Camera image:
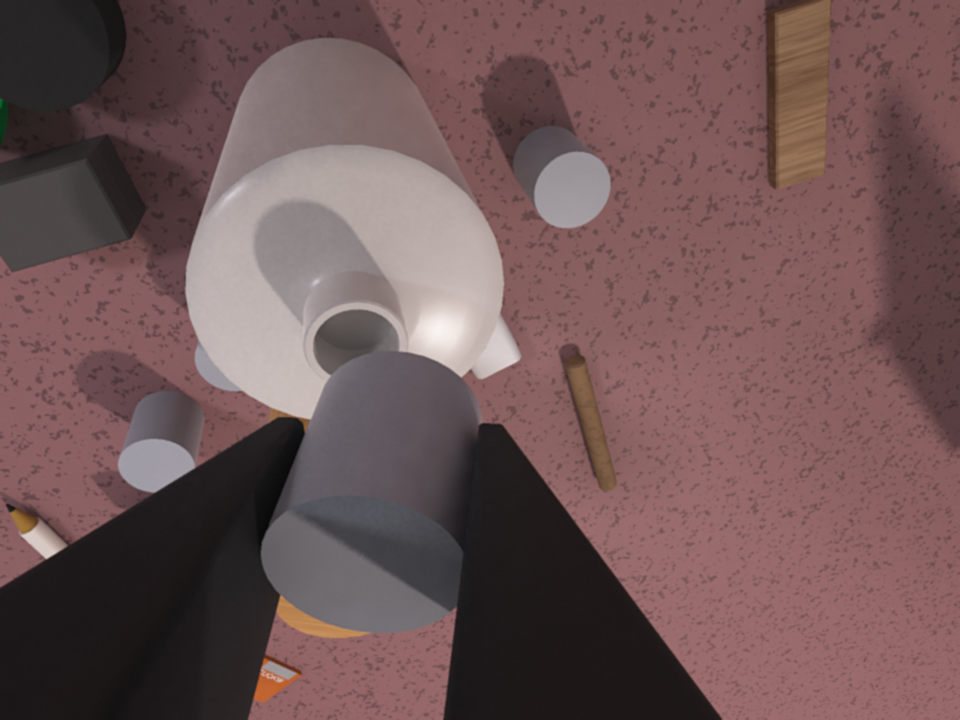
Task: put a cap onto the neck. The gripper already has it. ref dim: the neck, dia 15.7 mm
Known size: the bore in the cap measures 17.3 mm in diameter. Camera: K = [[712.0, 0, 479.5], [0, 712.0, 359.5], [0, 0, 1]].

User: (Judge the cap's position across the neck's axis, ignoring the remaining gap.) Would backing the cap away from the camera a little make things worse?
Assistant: No

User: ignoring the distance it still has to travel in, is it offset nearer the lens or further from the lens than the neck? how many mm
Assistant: nearer the lens, 1.5 mm

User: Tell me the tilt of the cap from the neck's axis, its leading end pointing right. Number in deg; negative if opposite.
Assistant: +14

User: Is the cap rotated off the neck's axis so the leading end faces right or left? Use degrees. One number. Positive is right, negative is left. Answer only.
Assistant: +14
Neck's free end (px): (356, 346)
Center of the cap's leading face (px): (400, 417)
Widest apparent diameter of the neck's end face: 106 px
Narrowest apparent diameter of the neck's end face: 88 px
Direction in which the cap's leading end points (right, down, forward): [0.06, -0.57, 0.82]
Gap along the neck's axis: 20.3 mm
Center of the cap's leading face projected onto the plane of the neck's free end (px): (386, 334)
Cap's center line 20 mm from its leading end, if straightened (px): (420, 535)
